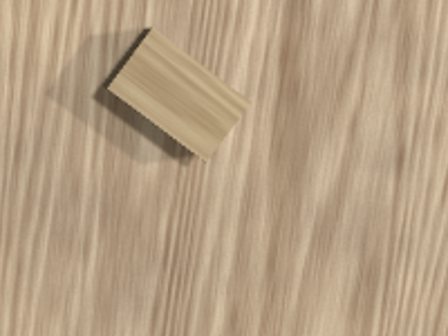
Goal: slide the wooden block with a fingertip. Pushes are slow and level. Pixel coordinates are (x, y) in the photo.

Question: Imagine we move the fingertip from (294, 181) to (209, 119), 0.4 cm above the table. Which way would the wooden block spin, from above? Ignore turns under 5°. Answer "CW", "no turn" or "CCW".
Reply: no turn
